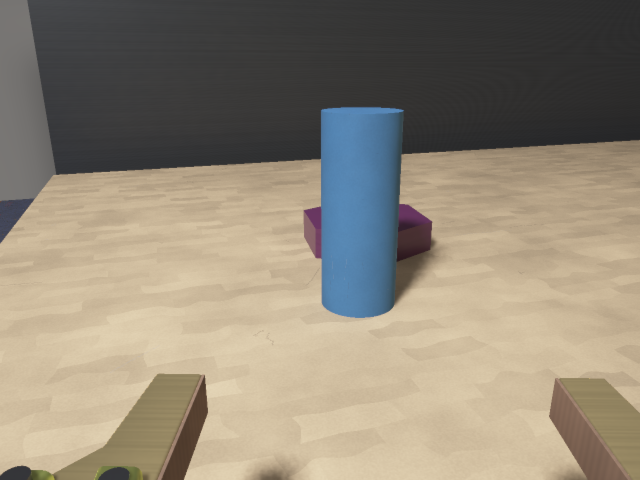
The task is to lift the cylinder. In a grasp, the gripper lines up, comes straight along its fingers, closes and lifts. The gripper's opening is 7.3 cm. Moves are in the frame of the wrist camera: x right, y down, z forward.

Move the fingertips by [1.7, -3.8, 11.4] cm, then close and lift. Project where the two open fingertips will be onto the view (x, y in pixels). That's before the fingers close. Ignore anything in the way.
[304, 227] and [473, 228]

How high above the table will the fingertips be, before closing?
4.7 cm

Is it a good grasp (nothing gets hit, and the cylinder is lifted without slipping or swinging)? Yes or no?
No
